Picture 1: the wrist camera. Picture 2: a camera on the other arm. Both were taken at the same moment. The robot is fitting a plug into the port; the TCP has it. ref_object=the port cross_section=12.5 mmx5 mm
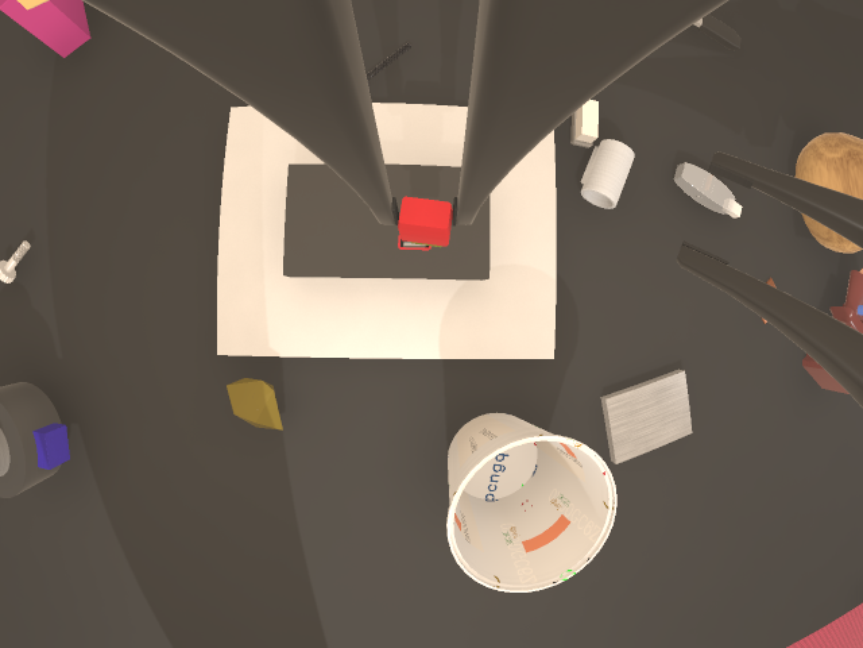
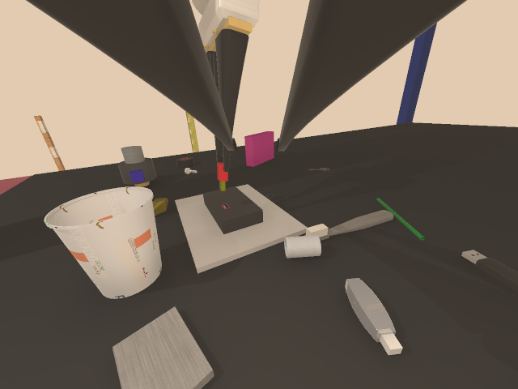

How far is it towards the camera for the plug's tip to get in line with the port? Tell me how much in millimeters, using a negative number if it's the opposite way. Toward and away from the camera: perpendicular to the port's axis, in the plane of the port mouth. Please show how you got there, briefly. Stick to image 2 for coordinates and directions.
Leading end at [222, 189], port at [225, 206]
Gap along the axis ≈ 23.7 mm
Pushed straight in, it lands at [224, 207]
Its miss has a component of 1.4 px towards the camera
Scale that way ≈ 0.36 px/mm
Offset = 1.4 / 0.36 = 3.9 mm
Answer: -3.9
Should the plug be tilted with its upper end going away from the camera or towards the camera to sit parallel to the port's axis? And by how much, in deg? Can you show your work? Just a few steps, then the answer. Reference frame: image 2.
If it were straight, the plug would be seen about 68° from end-on
It's seen about 76° from end-on
Its upper end leans 76 - 68 = 8° away from the camera, so its leading end points towards the camera
Answer: towards, 8 degrees
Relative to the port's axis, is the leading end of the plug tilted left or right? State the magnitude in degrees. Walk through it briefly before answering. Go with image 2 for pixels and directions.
Leading end at [222, 189]
30 mm back along its center line: [222, 164]
If it were straight, that would be at [219, 165]
The difference has a component of 3.3 px right
At about 0.89 px/mm, that's 3.3 / 0.89 = 3.7 mm
Its upper end leans asin(3.7 / 30) = 7° that way, so its leading end points left
Answer: left, 7 degrees
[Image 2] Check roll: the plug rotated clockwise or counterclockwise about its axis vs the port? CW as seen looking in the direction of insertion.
clockwise
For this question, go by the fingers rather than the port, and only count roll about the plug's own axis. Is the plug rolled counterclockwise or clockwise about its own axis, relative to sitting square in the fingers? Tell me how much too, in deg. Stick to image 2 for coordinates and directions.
clockwise, 8 degrees
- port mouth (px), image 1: [414, 241]
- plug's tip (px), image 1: [426, 240]
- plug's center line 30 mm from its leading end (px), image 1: [425, 213]
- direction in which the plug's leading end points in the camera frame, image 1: [0.01, 0.11, 0.99]
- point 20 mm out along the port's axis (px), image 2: [223, 191]
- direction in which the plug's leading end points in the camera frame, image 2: [-0.05, 0.97, 0.26]
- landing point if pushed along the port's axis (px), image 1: [422, 247]
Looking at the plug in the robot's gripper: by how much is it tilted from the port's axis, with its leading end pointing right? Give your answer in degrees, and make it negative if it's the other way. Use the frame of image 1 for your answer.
+6
